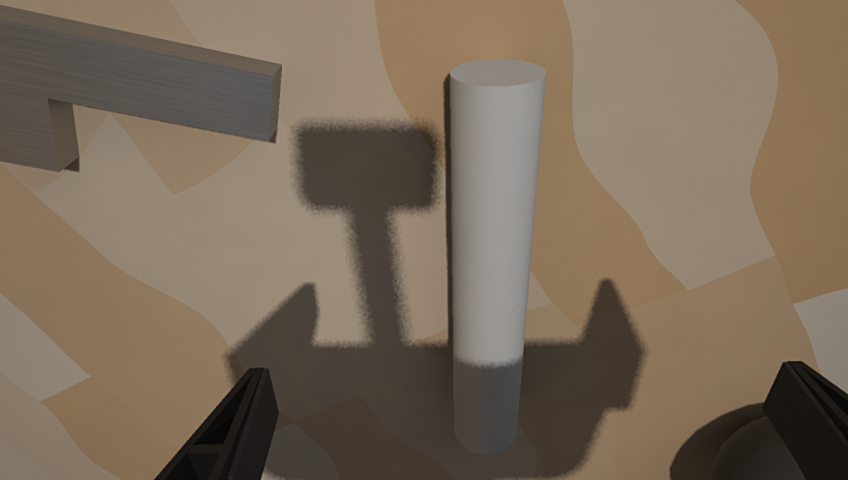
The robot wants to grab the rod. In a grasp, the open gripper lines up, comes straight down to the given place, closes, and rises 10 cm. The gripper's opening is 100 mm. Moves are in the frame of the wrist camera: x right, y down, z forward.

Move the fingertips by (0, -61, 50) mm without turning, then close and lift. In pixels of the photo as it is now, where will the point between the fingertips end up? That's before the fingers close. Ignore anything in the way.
(491, 133)

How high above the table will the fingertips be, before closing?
9 mm

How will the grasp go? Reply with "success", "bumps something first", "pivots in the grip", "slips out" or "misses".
success
